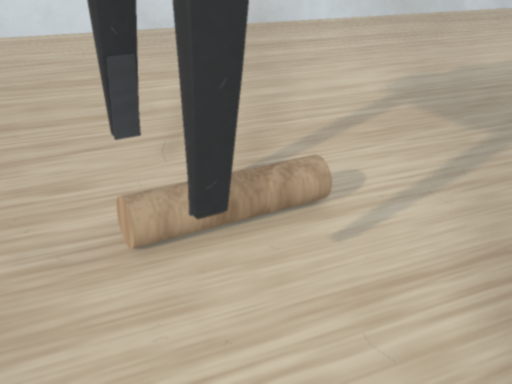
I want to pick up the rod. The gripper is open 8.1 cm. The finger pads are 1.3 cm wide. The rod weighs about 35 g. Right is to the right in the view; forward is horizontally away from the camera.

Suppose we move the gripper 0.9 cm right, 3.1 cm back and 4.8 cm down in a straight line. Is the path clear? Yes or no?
No
